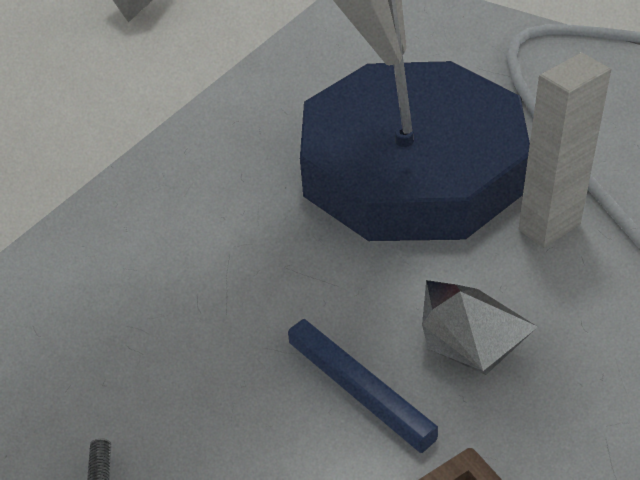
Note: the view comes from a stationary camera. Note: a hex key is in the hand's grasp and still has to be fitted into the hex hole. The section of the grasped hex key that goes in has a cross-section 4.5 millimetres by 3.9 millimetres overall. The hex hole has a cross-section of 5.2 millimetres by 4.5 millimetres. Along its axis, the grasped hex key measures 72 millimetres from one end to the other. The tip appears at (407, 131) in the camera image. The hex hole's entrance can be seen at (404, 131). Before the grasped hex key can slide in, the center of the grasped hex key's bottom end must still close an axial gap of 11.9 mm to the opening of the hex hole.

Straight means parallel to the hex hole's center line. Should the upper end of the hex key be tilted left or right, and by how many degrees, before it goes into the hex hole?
Right, 7 degrees

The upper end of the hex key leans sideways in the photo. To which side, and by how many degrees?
Left, 7°

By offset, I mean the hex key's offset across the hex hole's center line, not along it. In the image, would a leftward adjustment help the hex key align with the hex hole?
Yes

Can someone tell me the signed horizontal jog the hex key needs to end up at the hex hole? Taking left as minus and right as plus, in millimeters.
-1 mm

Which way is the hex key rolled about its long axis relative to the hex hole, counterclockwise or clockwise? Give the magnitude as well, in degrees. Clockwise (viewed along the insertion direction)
Unclear from this view: probably between 0° and 39° counterclockwise. A closer look or another angle would help.

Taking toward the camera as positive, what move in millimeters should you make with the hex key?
-15 mm

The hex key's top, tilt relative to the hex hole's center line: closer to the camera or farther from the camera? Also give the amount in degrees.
Farther, 3°

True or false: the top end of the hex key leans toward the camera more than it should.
False

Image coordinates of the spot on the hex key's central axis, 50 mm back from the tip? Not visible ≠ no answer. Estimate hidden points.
(394, 30)

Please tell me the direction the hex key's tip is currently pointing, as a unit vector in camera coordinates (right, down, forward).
[0.17, 0.74, 0.65]

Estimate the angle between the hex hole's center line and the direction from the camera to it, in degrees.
52°

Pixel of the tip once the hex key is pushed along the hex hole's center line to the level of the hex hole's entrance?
(407, 152)

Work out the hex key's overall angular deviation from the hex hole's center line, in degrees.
8°
